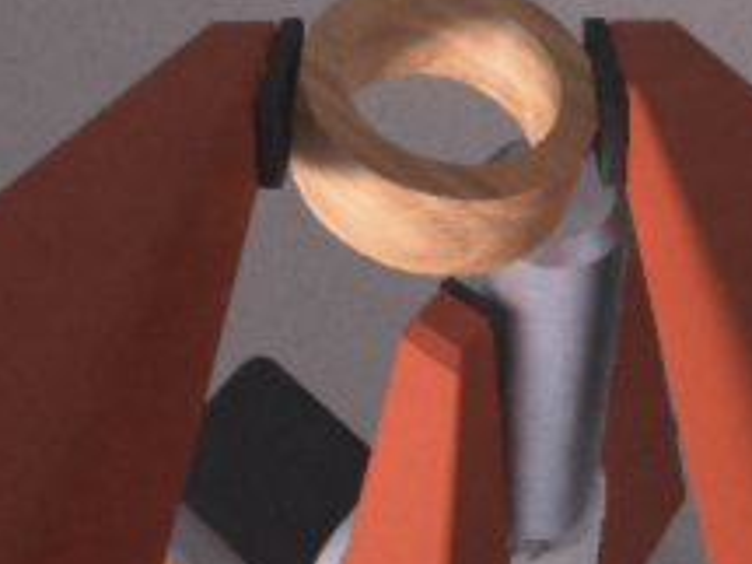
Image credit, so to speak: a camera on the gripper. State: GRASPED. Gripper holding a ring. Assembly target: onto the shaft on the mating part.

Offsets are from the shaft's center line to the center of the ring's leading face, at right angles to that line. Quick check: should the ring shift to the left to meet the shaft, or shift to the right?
It should shift to the right.
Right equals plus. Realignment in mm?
11 mm
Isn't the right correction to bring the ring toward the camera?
No
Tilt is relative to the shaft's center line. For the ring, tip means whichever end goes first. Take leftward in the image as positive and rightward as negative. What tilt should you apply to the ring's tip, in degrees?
-10.5°
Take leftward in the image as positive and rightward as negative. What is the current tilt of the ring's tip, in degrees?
10.5°
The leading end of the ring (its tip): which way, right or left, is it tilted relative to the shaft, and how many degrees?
Left, 10.5°
